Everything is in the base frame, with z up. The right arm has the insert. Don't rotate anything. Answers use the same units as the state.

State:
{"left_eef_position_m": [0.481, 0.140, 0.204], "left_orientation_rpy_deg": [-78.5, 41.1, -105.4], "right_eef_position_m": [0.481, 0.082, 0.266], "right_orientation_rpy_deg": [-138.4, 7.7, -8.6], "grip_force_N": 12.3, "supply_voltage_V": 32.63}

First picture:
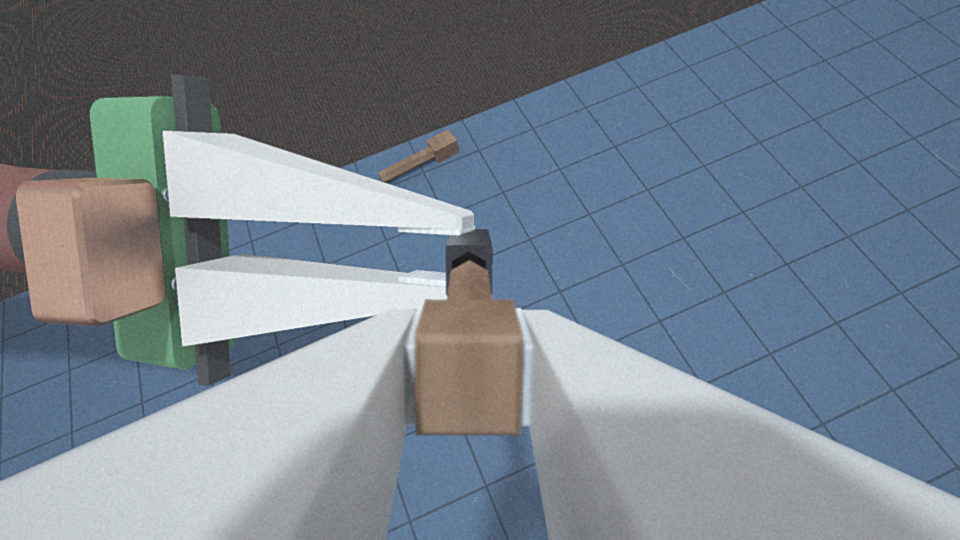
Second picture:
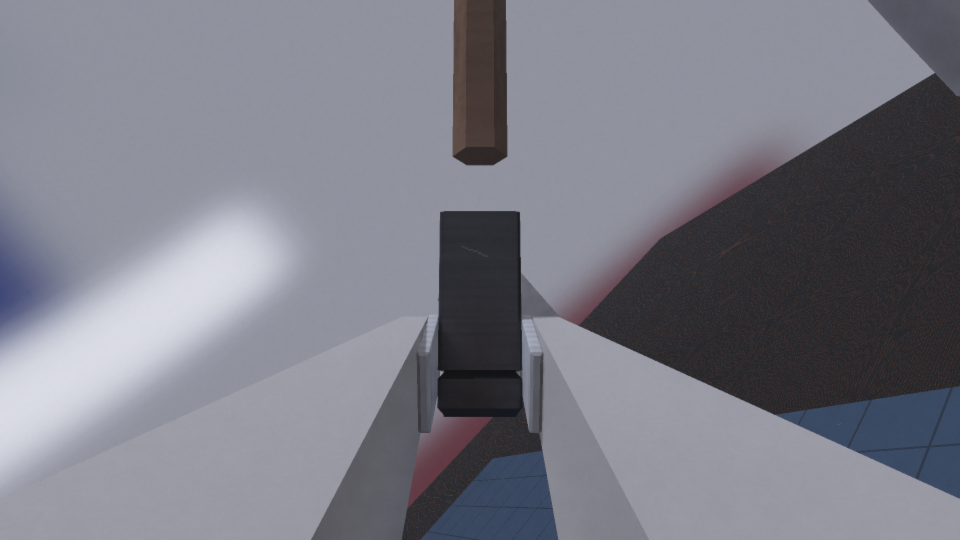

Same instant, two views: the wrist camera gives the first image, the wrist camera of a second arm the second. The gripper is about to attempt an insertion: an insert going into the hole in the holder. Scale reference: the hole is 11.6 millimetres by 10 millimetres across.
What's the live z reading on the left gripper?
0.204
